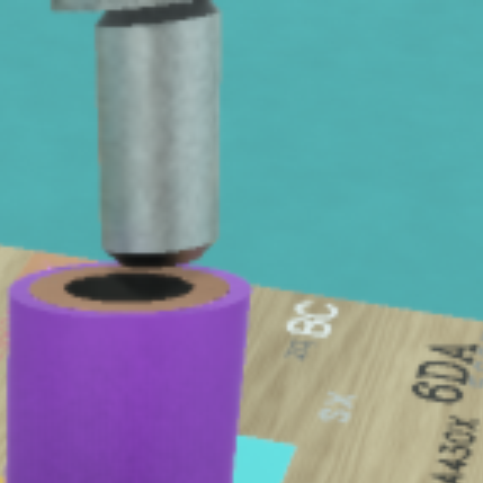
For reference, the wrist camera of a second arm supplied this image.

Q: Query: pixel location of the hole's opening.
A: (128, 288)

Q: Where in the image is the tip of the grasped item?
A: (160, 259)

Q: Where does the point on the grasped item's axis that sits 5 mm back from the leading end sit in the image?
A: (158, 144)

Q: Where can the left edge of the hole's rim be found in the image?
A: (63, 288)

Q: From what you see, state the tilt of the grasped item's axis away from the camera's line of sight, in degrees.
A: 79

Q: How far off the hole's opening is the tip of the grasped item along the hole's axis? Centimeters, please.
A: 0.11 cm

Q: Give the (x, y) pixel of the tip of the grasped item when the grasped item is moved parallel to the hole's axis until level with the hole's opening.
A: (158, 283)

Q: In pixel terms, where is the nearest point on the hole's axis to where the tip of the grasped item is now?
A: (129, 263)

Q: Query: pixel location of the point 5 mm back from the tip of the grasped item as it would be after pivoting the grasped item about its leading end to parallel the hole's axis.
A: (167, 144)

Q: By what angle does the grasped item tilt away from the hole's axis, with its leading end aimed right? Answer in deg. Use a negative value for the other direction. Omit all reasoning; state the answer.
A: 5
